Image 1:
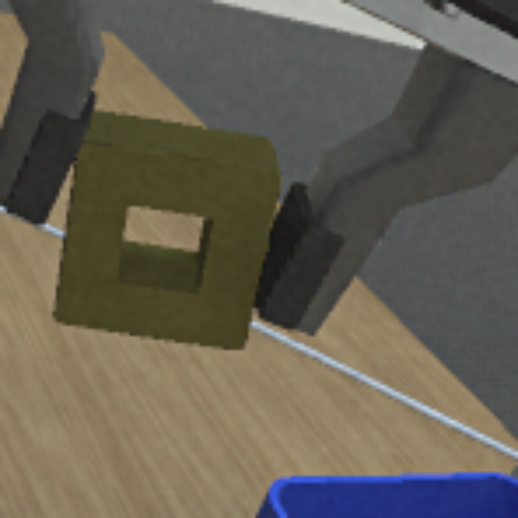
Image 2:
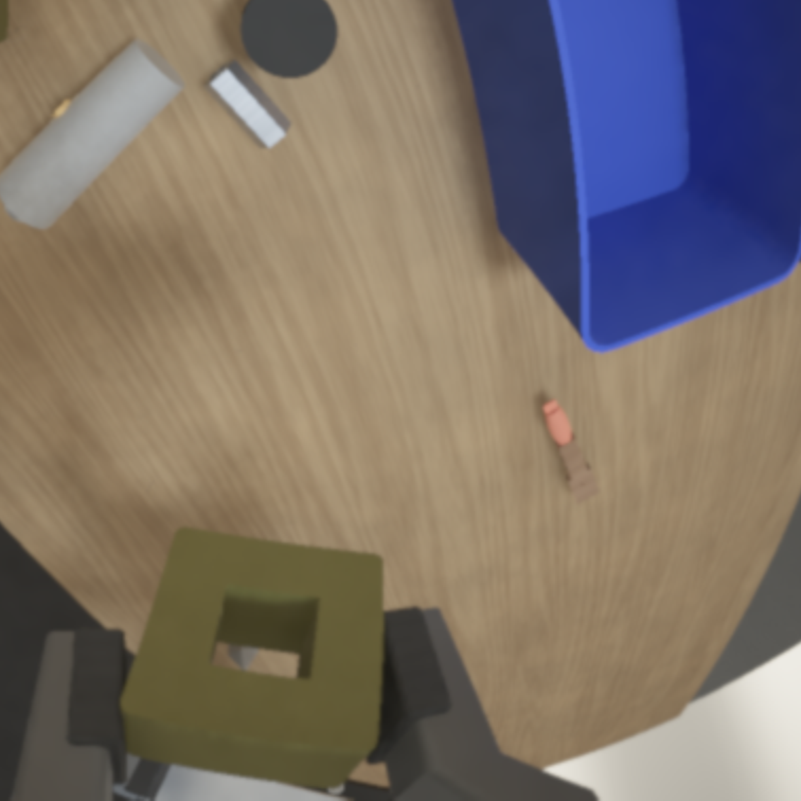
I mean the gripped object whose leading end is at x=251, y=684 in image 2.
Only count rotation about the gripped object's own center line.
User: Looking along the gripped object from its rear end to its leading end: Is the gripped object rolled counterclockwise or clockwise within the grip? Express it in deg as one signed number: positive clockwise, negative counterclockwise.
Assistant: 15
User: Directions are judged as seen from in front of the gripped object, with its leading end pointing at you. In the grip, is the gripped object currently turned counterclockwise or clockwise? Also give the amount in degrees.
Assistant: counterclockwise, 15 degrees
